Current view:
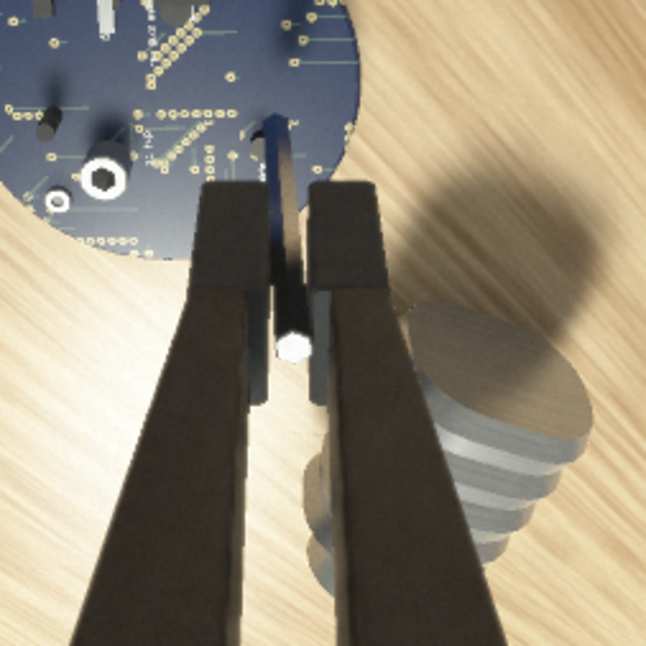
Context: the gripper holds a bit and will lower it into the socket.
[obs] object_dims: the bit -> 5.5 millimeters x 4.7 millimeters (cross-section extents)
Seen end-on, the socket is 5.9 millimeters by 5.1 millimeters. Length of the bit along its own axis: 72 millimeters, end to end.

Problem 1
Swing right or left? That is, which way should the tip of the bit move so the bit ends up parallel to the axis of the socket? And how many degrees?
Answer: right, 2 degrees
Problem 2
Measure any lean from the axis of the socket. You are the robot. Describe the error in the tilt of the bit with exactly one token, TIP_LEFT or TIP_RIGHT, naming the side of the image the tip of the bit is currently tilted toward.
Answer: TIP_LEFT
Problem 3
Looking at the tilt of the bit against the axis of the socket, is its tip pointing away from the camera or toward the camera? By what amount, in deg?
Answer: away, 2 degrees
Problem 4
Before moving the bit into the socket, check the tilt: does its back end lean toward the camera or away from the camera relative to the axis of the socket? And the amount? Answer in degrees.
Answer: toward, 2 degrees
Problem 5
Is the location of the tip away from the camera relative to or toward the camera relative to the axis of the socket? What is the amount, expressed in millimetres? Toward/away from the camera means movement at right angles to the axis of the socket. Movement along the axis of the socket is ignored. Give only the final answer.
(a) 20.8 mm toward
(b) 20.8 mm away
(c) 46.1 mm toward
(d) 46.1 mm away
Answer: a
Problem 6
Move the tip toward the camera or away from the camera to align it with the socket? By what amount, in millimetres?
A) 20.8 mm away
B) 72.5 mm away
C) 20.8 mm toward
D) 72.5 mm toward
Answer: A
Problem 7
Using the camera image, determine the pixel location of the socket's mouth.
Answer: (103, 179)
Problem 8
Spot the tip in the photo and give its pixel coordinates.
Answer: (276, 125)
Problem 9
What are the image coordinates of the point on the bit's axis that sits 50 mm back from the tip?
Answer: (286, 261)
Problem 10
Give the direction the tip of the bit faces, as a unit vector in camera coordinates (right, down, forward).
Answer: [-0.04, -0.47, 0.88]
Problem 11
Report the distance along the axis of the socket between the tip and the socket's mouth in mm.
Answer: 3.9 mm
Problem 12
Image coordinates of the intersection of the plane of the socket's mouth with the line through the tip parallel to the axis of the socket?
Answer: (276, 116)
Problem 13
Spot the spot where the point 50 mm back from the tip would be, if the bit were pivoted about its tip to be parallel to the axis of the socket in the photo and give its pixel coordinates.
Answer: (272, 271)
